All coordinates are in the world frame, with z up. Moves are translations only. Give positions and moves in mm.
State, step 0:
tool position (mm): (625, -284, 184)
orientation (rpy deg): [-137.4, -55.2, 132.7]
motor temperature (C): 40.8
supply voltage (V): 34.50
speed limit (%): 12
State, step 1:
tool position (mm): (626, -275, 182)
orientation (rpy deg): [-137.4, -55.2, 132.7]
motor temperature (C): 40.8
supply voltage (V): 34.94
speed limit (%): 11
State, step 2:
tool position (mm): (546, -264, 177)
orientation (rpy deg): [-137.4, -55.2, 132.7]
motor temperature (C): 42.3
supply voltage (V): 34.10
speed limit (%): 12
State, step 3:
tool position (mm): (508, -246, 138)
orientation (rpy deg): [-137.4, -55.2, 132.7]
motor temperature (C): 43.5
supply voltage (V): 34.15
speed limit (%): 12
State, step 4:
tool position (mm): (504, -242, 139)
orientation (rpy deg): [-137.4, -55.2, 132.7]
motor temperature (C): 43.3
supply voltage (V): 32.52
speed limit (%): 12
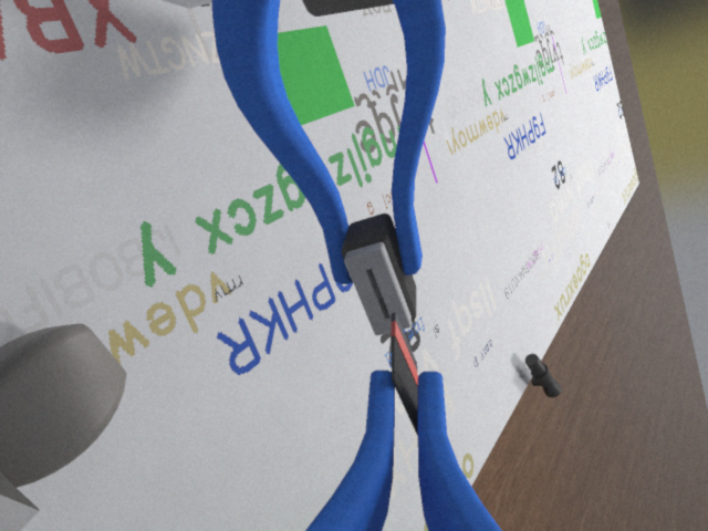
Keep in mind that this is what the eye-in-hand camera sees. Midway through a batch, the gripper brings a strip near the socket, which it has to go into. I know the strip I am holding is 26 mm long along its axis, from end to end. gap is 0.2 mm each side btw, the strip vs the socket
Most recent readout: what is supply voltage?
32.52 V
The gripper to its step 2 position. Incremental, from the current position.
(42, -22, 38)
